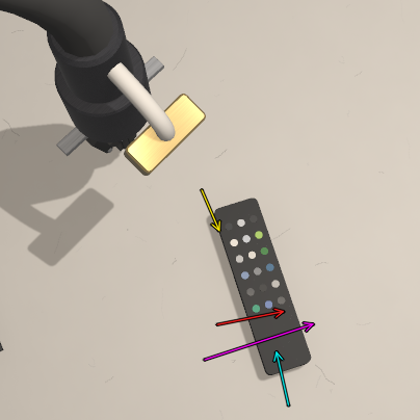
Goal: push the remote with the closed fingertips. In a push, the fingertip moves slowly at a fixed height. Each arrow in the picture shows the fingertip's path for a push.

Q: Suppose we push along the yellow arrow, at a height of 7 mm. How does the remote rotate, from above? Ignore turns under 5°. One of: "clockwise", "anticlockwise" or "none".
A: none
